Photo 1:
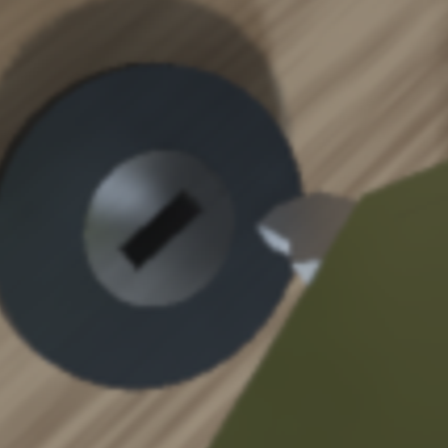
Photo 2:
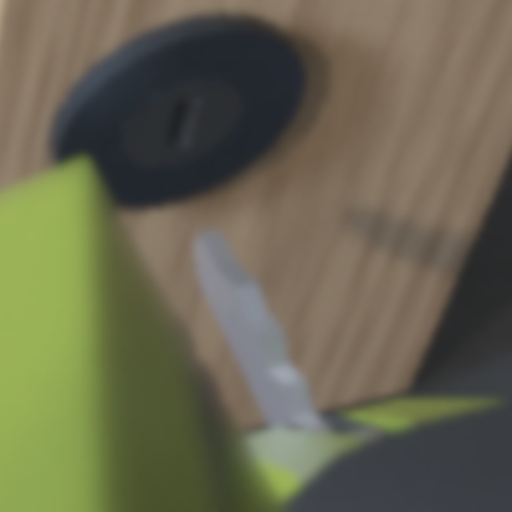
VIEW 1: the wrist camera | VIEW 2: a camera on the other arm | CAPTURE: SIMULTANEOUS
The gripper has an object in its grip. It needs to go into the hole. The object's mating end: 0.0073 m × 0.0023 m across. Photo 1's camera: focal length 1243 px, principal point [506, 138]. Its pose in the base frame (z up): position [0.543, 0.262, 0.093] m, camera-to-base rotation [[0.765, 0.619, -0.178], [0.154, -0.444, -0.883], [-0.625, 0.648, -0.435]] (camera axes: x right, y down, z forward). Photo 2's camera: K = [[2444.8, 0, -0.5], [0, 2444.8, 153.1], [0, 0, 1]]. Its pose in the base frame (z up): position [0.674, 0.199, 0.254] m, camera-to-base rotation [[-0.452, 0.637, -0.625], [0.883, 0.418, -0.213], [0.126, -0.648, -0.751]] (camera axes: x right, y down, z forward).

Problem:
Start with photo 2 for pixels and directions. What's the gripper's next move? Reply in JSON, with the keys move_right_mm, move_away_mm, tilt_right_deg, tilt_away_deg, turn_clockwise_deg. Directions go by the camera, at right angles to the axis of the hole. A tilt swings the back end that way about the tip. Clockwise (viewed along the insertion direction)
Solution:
{"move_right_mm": 3.2, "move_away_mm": -3.2, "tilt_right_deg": 0, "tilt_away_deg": 0, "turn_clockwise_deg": -1}

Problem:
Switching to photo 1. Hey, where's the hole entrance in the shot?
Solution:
[161, 228]

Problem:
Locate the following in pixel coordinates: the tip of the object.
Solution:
[273, 226]

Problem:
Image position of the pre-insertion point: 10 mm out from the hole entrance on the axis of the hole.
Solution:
[216, 248]

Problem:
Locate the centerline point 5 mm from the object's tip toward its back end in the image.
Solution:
[306, 236]

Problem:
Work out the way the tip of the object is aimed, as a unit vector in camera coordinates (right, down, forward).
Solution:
[-0.64, -0.10, 0.77]

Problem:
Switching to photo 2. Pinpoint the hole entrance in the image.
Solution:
[182, 124]

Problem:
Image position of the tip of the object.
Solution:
[206, 238]

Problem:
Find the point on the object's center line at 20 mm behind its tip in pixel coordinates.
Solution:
[286, 396]

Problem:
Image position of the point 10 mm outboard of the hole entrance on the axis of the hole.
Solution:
[220, 197]

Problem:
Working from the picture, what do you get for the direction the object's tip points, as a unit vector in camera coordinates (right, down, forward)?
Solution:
[-0.34, -0.74, 0.58]

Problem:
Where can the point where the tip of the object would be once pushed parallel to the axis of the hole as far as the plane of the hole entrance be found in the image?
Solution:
[162, 153]

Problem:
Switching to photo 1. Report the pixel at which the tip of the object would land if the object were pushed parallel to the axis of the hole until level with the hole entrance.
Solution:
[208, 206]
